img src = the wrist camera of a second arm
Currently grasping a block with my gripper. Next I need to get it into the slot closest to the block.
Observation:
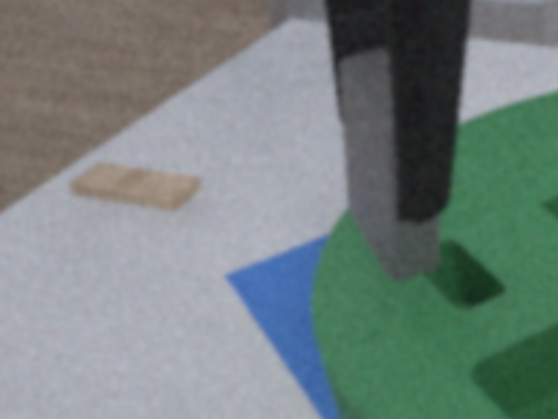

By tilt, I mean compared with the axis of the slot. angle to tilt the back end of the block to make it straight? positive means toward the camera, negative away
-14°
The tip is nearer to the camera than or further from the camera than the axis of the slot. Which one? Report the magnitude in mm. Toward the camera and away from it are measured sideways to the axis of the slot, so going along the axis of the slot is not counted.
further, 4.2 mm
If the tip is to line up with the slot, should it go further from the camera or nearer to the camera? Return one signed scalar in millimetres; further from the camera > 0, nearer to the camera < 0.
-4.2
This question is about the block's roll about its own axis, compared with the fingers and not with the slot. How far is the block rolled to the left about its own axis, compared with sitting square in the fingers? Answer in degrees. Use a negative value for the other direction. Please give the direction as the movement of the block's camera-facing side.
0
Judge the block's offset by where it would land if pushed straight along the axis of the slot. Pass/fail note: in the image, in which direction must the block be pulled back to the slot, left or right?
Right
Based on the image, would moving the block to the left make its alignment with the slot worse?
Yes
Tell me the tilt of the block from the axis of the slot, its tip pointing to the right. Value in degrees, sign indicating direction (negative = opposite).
-8
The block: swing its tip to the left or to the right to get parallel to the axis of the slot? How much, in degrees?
right, 8°
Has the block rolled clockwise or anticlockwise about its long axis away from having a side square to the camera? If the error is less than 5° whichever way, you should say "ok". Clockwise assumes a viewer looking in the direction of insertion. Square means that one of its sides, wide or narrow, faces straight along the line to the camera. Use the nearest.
anticlockwise
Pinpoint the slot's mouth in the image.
[456, 273]
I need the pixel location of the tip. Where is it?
[392, 236]
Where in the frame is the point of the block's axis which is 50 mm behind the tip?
[390, 95]
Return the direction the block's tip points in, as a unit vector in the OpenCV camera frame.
[-0.08, 0.63, 0.77]
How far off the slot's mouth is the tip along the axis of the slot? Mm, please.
13.7 mm
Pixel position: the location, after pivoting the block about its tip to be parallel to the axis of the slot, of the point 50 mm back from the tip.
[358, 73]
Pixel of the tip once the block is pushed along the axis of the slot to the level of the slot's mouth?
[400, 275]
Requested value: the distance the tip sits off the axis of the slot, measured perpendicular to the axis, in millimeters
16.8 mm
